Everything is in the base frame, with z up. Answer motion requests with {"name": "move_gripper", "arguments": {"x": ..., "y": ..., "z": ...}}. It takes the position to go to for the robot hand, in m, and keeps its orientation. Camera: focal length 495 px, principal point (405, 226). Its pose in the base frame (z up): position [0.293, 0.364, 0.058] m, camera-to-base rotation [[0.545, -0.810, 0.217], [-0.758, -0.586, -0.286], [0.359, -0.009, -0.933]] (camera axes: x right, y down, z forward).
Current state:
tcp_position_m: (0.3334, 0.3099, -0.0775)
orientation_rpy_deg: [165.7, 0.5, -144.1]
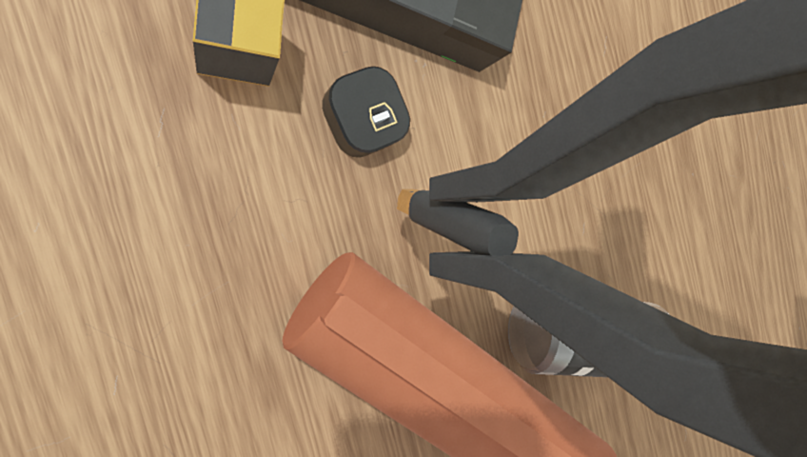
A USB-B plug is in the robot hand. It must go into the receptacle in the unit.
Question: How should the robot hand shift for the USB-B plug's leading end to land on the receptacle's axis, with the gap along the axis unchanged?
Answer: {"name": "move_gripper", "arguments": {"x": 0.3554, "y": 0.3330, "z": -0.0775}}
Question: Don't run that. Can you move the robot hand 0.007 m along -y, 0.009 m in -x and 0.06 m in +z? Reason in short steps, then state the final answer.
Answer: Now at (0.3334, 0.3099, -0.0775)
Move by (-0.0090, -0.0070, 0.0600)
x: 0.3334 - 0.0090 = 0.3244
y: 0.3099 - 0.0070 = 0.3029
z: -0.0775 + 0.0600 = -0.0175
=> {"name": "move_gripper", "arguments": {"x": 0.3244, "y": 0.3029, "z": -0.0175}}
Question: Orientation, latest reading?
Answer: [165.7, 0.5, -144.1]
